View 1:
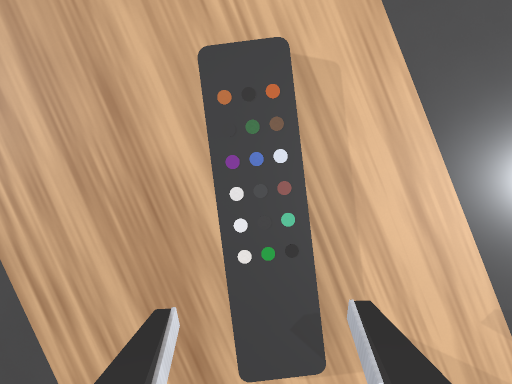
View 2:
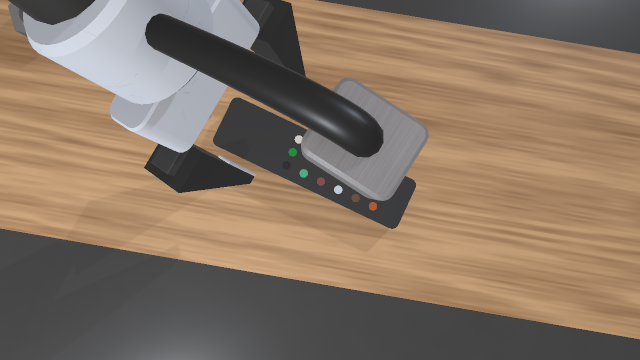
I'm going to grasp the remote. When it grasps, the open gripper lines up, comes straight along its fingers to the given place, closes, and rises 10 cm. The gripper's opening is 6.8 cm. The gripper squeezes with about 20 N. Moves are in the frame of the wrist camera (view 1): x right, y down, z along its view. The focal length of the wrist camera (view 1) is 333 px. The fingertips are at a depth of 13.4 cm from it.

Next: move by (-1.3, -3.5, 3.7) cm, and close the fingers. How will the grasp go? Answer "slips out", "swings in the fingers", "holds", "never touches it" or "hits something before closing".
hits something before closing

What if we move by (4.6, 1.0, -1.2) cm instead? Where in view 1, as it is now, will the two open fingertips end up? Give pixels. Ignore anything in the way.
(297, 355) and (484, 347)

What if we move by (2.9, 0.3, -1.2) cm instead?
(249, 337) and (436, 330)
